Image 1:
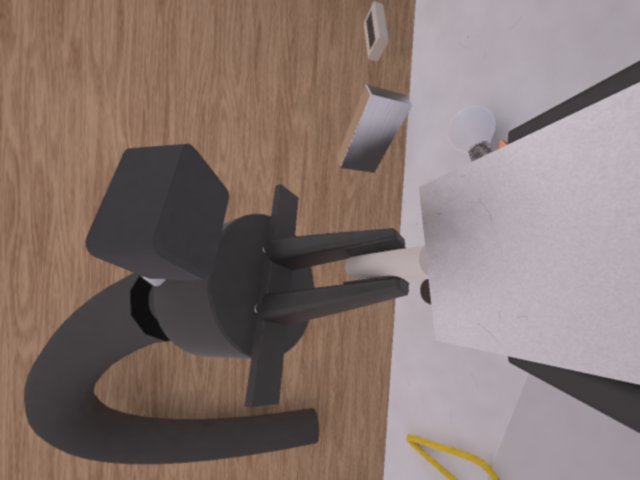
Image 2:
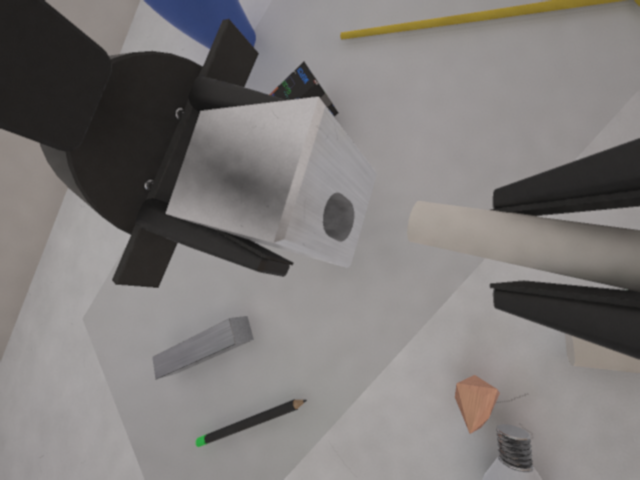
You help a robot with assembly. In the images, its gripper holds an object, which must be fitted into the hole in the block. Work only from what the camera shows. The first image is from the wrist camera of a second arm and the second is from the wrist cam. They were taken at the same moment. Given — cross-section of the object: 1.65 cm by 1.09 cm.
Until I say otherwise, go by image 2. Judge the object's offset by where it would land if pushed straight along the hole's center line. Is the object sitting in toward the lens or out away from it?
out
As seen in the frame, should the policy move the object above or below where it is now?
Below
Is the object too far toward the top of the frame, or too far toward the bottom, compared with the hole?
Too far toward the top
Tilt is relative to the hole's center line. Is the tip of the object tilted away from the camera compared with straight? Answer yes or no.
yes
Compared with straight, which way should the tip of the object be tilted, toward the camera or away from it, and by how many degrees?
Toward the camera, 1.6°
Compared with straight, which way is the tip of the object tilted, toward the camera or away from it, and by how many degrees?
Away from the camera, 1.6°
